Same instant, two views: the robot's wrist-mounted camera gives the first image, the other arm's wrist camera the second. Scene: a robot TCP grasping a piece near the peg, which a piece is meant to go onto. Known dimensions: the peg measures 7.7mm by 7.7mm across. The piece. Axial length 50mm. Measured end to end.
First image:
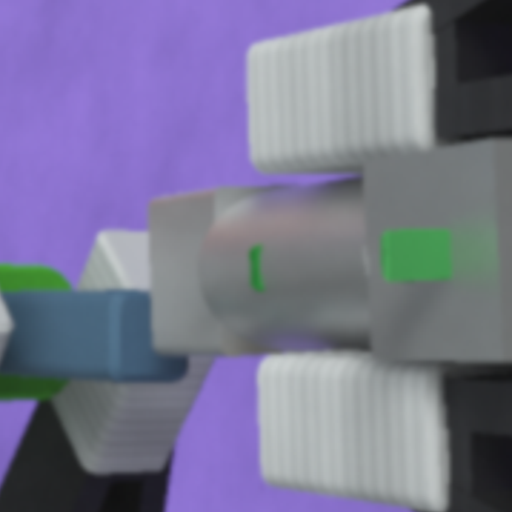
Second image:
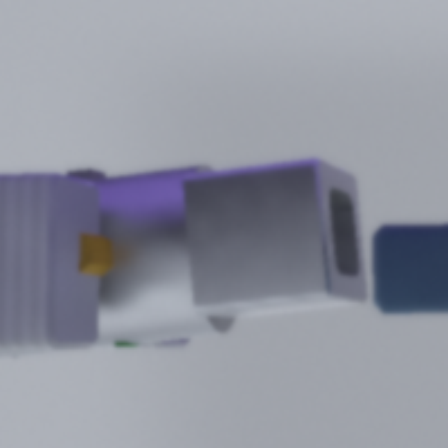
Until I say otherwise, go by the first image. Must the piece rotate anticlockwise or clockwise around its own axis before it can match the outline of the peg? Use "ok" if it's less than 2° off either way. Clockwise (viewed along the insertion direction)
Clockwise
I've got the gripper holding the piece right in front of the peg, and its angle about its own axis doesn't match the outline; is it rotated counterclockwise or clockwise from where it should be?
It's rotated 3° counterclockwise from where it should be.
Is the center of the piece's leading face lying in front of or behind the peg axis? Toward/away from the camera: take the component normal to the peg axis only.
Behind
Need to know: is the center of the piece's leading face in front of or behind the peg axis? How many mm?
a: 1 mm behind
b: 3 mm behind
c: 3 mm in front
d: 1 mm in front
b
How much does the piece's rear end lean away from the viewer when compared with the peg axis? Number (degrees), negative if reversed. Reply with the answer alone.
-6
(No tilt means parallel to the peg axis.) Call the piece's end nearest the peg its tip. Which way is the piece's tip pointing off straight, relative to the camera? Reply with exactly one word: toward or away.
away
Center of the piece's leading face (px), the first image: (219, 274)
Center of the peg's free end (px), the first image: (153, 336)
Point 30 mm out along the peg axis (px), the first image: (373, 342)
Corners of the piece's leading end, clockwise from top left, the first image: (144, 197), (284, 195), (291, 347), (151, 356)
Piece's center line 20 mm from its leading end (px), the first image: (343, 265)
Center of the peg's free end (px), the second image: (381, 269)
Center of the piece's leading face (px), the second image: (344, 233)
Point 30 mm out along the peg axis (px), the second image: (54, 274)
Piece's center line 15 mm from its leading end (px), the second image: (189, 252)
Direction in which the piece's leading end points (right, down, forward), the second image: [0.99, -0.11, -0.12]
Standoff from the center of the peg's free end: 5 mm
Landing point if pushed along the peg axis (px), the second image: (394, 232)
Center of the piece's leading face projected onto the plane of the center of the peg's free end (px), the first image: (190, 274)
